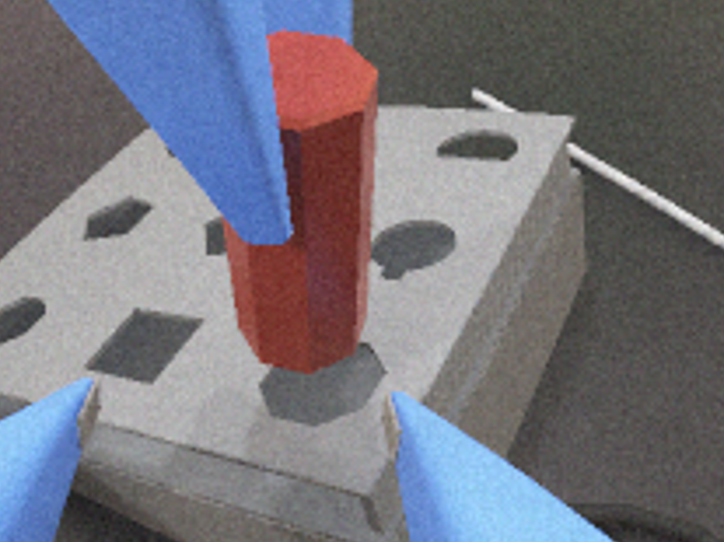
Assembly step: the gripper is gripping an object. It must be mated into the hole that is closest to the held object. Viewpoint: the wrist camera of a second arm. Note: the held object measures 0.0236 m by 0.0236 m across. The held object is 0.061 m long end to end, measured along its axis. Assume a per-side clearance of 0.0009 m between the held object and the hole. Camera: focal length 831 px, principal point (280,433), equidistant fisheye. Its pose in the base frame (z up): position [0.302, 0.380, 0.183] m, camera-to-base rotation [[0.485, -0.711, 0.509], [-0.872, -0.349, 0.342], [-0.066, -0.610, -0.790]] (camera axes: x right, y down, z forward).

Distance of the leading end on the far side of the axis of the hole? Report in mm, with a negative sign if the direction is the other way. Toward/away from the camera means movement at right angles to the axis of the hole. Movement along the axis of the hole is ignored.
0.2
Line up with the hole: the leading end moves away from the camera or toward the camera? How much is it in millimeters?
Toward, 0.2 mm
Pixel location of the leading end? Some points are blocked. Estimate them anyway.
(302,325)
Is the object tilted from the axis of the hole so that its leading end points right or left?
Left
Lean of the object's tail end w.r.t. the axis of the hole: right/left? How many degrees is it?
Right, 9°
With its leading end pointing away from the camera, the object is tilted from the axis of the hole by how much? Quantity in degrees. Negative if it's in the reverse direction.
16
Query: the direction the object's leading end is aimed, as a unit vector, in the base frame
[0.11, 0.08, -0.99]
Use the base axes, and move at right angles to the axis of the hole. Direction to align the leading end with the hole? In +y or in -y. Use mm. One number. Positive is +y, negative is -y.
-0.4
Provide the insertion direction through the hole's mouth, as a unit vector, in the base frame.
[0.00, -0.22, -0.98]
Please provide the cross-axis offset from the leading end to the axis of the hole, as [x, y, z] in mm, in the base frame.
[0.0, -0.4, 0.1]
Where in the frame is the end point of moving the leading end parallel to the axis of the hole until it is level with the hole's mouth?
(319,378)
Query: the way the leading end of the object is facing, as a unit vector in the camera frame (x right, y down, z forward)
[0.05, 0.50, 0.86]
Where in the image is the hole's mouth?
(321,378)
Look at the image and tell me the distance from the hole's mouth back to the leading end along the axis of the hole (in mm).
14.7 mm
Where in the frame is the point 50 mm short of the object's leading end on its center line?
(293,126)
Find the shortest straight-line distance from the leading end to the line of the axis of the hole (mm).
0.4 mm
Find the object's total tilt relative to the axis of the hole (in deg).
18°
